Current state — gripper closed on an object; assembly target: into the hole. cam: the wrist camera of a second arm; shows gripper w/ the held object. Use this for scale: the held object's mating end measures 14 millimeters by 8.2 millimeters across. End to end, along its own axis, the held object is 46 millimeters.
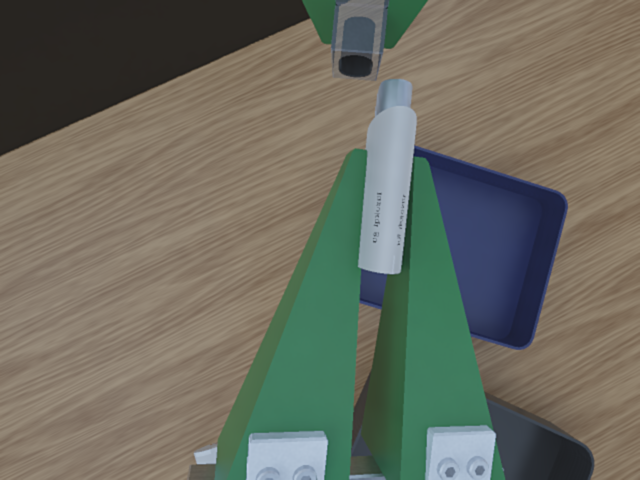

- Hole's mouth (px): (355, 67)
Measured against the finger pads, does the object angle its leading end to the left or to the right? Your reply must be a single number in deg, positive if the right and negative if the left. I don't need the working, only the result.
1
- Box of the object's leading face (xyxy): [378, 78, 411, 98]
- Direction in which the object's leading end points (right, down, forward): [0.10, -0.99, -0.02]
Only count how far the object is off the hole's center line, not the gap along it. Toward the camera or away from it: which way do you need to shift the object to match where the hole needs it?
Away
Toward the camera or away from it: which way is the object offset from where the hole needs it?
Toward
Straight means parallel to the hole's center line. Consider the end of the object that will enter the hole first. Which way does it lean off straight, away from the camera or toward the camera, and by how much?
Away from the camera, 2°
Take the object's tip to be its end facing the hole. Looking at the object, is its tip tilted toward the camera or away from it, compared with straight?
away
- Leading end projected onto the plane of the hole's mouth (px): (398, 50)
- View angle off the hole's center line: 68 degrees
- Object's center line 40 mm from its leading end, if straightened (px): (378, 242)
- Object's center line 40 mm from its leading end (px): (378, 242)
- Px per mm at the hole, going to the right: 3.4
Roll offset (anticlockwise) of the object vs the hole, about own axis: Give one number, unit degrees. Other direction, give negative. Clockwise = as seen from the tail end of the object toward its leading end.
-1
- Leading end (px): (394, 89)
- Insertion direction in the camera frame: [0.10, -0.99, -0.05]
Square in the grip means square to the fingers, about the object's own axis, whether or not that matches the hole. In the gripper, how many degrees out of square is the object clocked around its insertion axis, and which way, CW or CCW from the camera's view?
15° CCW
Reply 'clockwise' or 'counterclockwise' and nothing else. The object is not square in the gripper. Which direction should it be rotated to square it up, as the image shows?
clockwise
